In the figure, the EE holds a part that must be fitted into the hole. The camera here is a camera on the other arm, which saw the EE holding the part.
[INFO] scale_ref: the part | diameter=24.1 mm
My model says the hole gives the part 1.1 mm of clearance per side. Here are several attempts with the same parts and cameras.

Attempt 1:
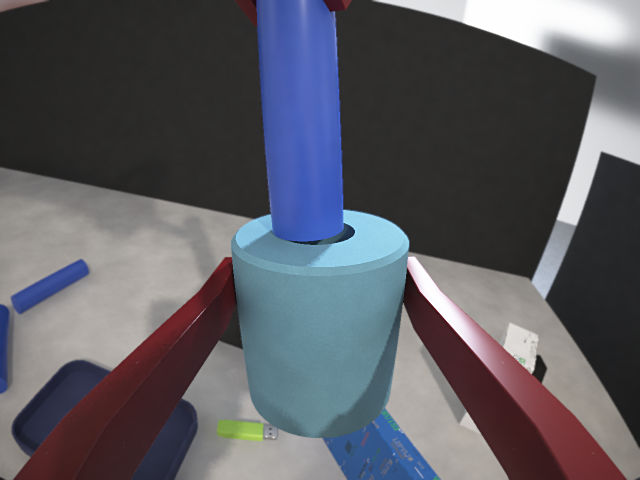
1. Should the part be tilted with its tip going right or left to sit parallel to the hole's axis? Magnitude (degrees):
3° left
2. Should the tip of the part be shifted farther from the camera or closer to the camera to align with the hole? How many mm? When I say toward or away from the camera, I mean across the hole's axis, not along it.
0.0 mm

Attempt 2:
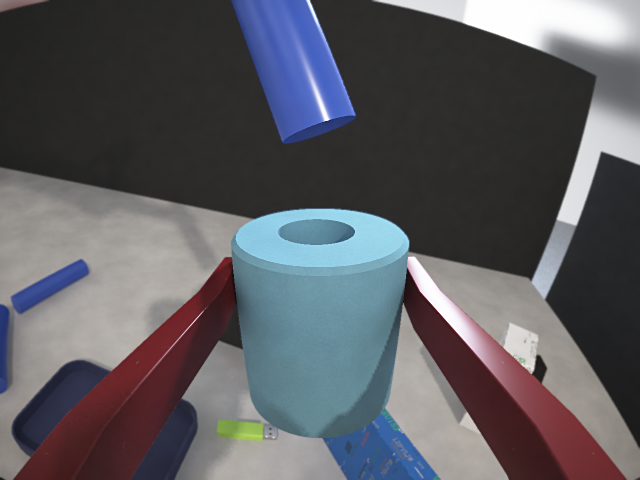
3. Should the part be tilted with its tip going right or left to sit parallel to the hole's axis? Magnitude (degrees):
20° left
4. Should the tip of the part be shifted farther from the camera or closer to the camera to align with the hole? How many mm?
2.4 mm farther

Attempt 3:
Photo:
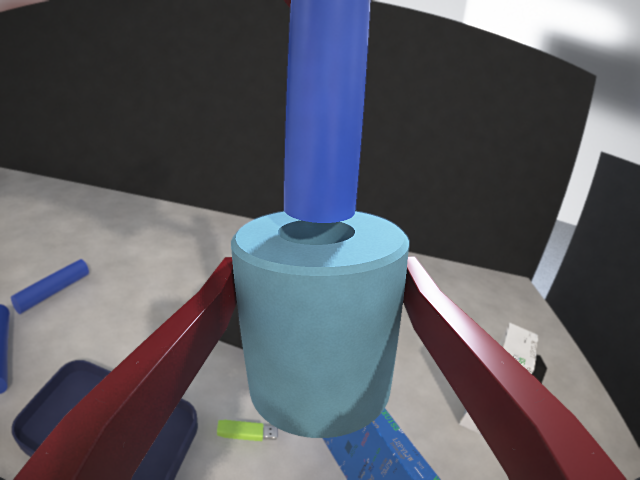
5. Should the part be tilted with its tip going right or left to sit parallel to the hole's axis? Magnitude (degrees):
3° right
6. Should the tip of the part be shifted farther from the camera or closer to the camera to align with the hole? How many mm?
1.6 mm closer

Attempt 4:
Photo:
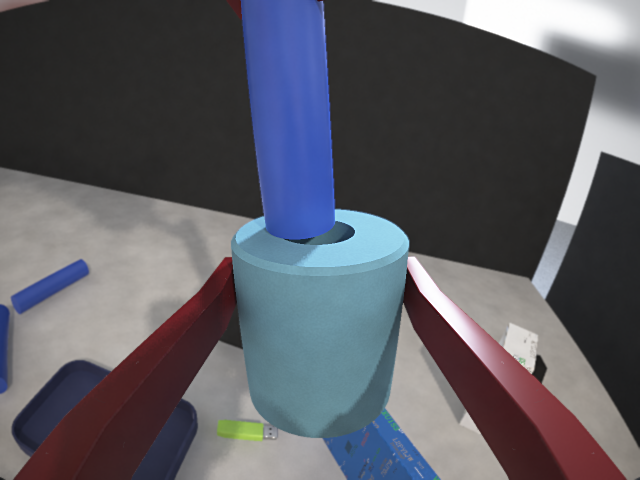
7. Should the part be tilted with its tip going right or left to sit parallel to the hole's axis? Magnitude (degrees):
4° left
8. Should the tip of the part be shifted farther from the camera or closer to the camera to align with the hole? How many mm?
3.0 mm closer

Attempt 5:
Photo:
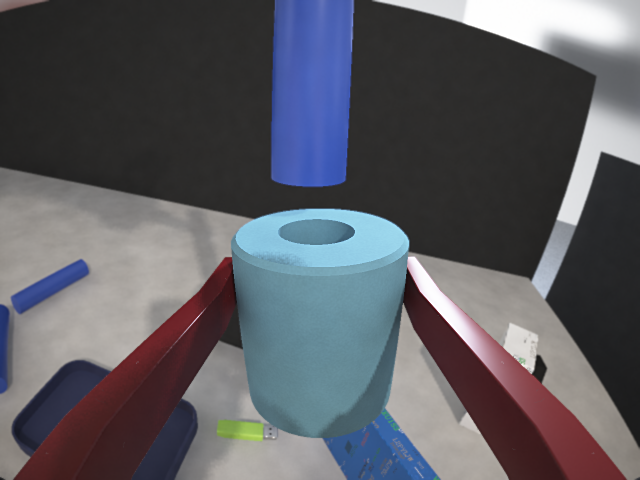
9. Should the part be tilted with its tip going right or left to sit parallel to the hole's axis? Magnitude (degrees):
2° right
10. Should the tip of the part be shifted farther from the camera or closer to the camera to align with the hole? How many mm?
0.1 mm closer

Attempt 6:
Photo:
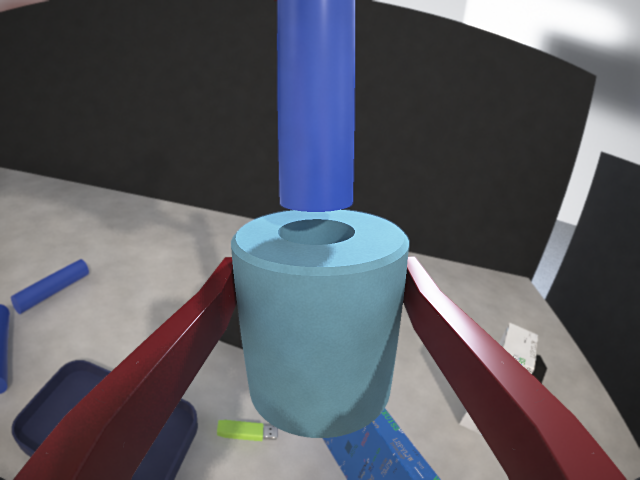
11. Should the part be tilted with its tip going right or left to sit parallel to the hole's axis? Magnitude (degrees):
0°
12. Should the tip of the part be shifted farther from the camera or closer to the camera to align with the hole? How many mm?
0.0 mm

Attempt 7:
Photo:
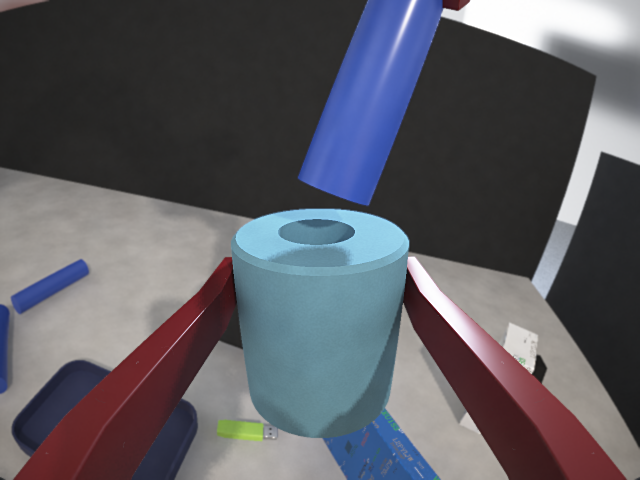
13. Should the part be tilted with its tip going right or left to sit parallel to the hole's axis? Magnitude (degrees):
21° right
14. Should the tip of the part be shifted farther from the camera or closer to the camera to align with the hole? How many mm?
3.7 mm farther

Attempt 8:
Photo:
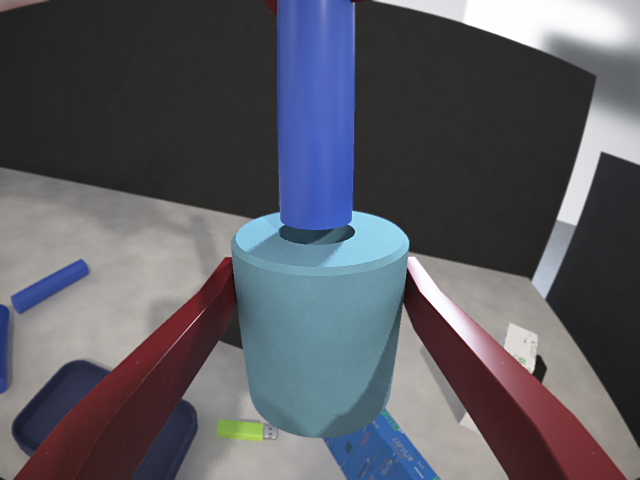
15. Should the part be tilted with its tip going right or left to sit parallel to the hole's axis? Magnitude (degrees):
0°
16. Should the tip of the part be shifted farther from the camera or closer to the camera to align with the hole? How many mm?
0.1 mm farther
